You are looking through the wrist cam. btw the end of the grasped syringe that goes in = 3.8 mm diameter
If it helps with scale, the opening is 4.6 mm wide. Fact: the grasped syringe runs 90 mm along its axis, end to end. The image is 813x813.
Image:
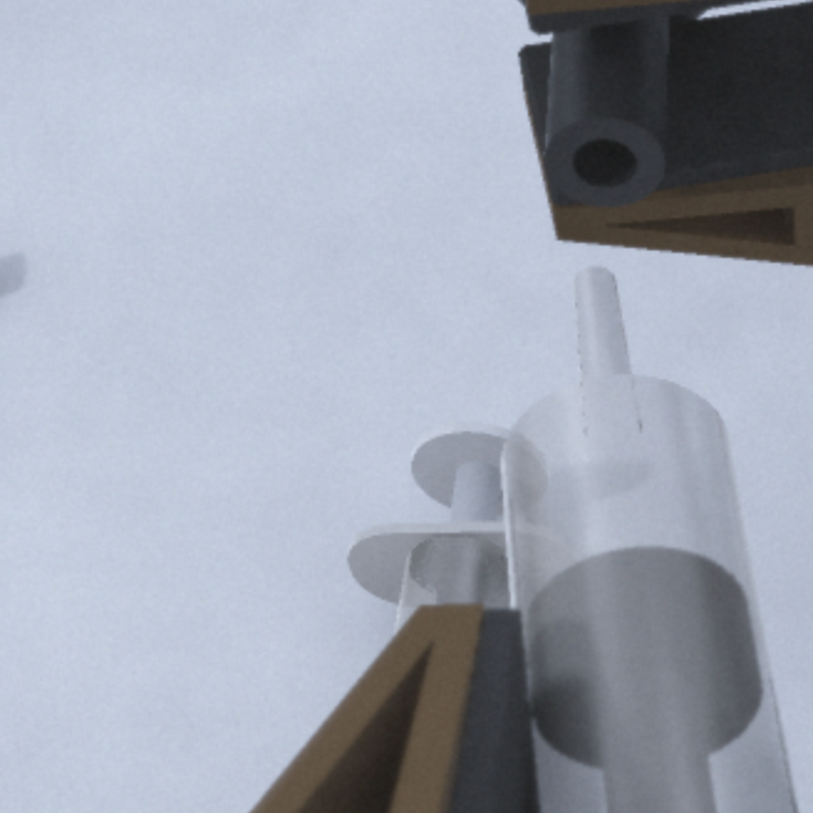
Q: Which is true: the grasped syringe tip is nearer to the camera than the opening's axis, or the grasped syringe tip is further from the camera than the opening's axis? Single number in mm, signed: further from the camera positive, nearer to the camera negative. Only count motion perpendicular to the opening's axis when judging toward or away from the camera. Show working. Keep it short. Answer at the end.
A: Tip at [594, 283], opening at [604, 163]
Gap along the axis ≈ 10.1 mm
Pushed straight in, it lands at [599, 177]
Its miss has a component of 14.3 px further from the camera
Scale that way ≈ 10.34 px/mm
Offset = 14.3 / 10.34 = 1.4 mm
Answer: 1.4

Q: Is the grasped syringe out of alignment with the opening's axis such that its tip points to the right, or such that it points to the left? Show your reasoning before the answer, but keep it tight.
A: Tip at [594, 283]
30 mm back along its center line: [635, 607]
If it were straight, that would be at [578, 652]
The difference has a component of 54.8 px to the right
At about 16.58 px/mm, that's 54.8 / 16.58 = 3.3 mm
Its tail end leans asin(3.3 / 30) = 6° that way, so its tip points to the left
Answer: left

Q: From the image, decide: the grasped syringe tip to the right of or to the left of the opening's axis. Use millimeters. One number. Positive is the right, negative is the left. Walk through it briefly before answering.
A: Tip at [594, 283], opening at [604, 163]
Gap along the axis ≈ 10.1 mm
Pushed straight in, it lands at [599, 177]
Its miss has a component of 5.3 px to the left
Scale that way ≈ 13.97 px/mm
Offset = 5.3 / 13.97 = 0.4 mm
Answer: -0.4

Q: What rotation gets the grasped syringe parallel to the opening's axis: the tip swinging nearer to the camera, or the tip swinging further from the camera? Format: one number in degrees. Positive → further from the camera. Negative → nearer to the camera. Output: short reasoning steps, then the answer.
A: If it were straight, the grasped syringe would be seen about 48° from end-on
It's seen about 39° from end-on
Its tail end leans 48 - 39 = 9° nearer to the camera, so its tip points further from the camera
Answer: -9

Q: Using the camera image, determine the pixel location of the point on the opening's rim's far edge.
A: [603, 187]

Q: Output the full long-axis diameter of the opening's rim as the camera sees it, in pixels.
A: 65 px

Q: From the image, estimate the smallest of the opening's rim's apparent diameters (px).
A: 48 px

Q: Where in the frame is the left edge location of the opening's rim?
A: [572, 161]

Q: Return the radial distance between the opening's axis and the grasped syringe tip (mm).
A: 1.4 mm
